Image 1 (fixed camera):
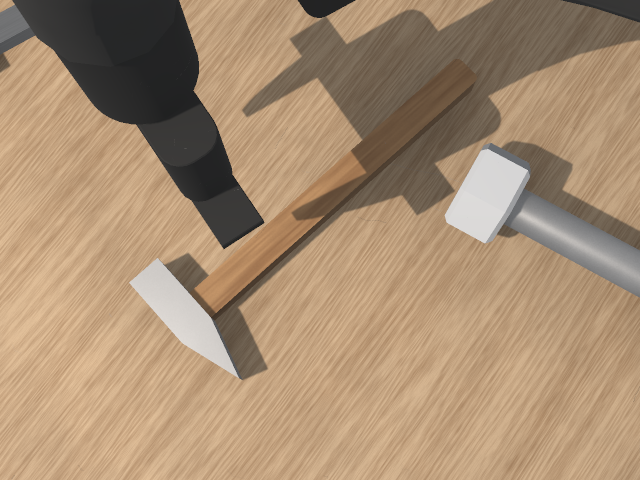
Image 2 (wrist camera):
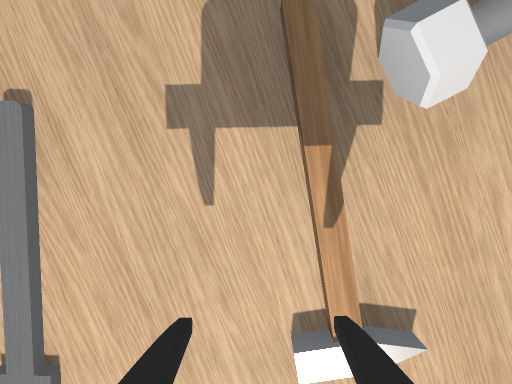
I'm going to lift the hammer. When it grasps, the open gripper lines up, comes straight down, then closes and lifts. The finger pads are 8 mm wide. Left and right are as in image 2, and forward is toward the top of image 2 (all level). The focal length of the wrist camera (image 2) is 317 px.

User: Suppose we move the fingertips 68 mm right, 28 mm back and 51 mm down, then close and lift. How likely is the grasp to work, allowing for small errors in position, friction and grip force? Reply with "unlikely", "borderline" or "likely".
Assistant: borderline

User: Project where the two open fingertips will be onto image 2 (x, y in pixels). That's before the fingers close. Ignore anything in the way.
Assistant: (312, 326) and (418, 325)

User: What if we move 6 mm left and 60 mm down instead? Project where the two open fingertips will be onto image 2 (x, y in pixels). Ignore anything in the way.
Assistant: (202, 279) and (305, 277)

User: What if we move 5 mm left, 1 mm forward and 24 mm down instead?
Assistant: (191, 300) and (314, 299)

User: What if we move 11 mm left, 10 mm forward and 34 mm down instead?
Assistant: (186, 279) and (303, 277)
